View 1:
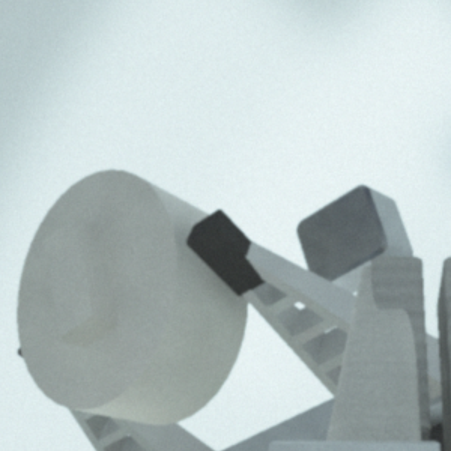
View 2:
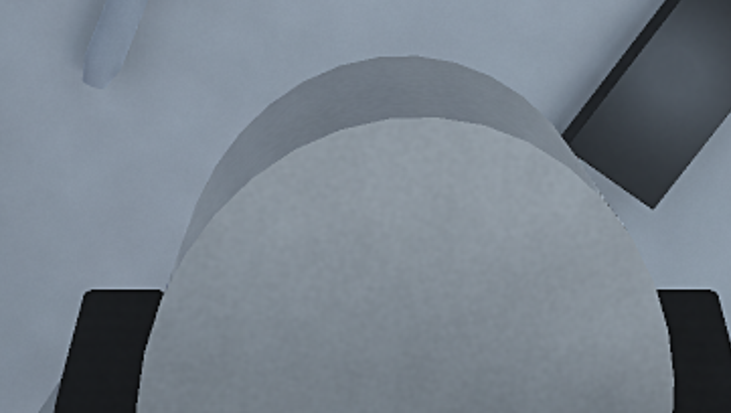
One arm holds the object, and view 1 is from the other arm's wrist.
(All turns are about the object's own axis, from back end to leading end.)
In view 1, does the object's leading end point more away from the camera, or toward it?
Toward

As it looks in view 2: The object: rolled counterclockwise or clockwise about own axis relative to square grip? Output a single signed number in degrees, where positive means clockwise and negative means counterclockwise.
5

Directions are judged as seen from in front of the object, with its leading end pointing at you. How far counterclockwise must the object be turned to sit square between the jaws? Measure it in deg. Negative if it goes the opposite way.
-5
